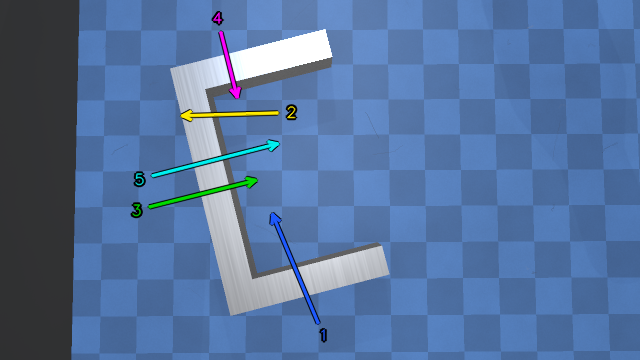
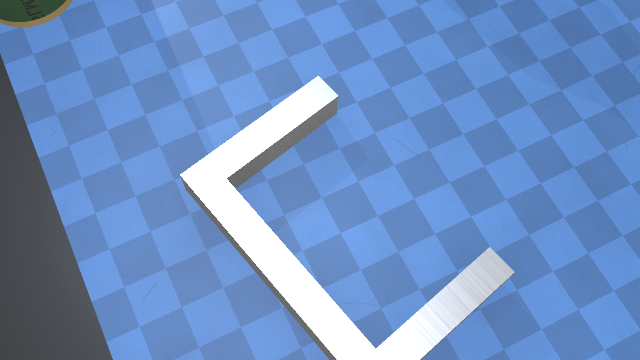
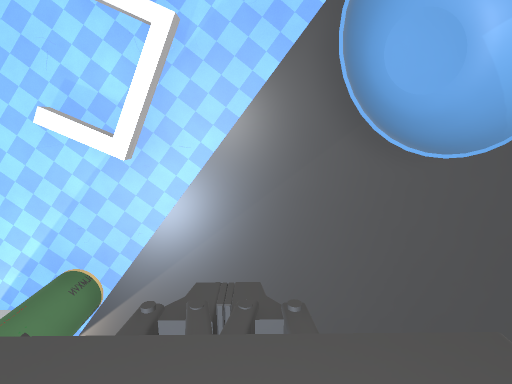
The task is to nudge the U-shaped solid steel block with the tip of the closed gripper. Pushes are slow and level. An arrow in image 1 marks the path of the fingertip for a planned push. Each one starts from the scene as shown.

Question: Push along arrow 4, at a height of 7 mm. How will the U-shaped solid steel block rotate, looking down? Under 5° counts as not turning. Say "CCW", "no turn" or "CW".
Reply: no turn

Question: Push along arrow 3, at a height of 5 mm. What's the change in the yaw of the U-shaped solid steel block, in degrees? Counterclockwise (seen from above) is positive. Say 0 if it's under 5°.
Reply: 0
